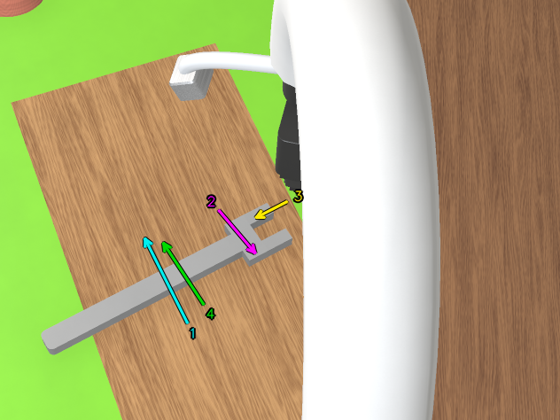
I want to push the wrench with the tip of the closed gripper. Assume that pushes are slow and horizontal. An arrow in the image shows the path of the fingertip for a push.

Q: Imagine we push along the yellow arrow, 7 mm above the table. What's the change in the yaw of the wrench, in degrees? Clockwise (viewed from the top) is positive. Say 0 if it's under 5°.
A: 0
